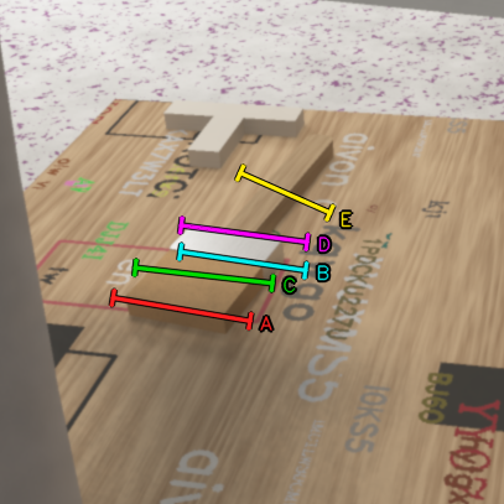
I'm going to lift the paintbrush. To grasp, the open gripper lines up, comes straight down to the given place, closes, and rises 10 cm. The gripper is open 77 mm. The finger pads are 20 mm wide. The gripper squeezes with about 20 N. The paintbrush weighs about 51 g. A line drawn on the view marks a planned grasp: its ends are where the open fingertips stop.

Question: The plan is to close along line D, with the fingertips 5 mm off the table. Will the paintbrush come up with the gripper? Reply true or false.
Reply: true
